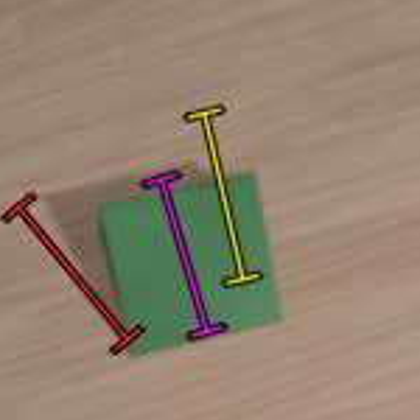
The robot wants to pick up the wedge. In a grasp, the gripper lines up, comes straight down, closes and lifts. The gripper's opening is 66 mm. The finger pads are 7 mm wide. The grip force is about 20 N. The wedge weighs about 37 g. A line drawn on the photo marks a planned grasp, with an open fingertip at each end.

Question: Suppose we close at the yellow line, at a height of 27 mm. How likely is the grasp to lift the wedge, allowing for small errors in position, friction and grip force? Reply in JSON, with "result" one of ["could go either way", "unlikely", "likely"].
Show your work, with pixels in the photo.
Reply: Open fingertips: (204, 113) and (242, 279)
Way in: clear.
Between the pads: nothing. They close 5 mm short of it.
Answer: {"result": "unlikely"}
